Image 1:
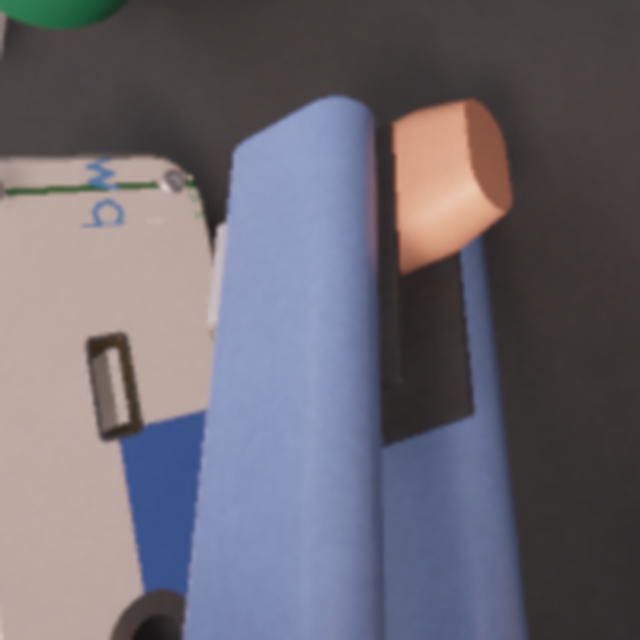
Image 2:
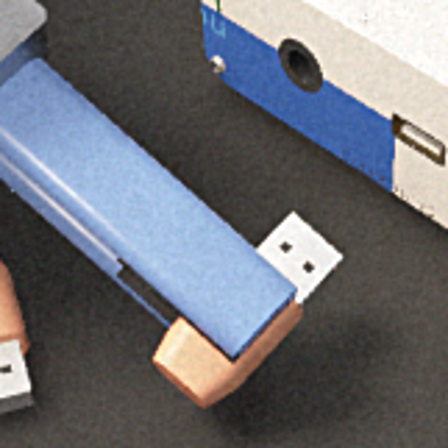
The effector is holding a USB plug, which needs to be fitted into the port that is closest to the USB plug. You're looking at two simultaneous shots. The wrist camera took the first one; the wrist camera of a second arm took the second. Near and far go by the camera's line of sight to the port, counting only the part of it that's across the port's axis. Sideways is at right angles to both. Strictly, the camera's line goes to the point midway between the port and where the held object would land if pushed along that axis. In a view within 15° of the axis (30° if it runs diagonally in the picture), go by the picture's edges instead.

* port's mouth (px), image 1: (114, 385)
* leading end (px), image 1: (226, 280)
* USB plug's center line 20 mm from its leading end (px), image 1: (364, 213)
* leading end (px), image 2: (316, 237)
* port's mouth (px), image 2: (418, 139)
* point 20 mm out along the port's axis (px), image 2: (346, 193)
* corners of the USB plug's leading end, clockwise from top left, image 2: (293, 211), (343, 256), (340, 263), (290, 219)
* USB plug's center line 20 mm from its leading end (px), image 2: (240, 318)
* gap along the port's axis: 32 mm
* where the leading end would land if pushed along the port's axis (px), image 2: (434, 148)
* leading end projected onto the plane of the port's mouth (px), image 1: (107, 355)
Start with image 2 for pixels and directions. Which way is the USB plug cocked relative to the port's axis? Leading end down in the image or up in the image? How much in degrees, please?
9° up
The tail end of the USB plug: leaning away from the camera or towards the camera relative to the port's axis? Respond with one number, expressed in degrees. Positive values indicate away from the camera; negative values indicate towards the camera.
13
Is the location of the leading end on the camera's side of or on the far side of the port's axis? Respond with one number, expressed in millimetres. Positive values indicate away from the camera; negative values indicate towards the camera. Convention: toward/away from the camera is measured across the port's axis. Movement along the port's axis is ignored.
-2
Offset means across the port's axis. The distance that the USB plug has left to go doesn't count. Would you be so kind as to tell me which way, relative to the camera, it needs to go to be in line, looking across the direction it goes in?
Away from the camera
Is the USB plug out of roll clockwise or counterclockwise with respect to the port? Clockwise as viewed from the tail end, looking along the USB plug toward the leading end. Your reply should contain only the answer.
clockwise
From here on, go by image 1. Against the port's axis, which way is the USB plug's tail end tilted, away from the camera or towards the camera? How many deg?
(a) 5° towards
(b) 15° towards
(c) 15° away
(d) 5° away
c
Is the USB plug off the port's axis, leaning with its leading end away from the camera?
no
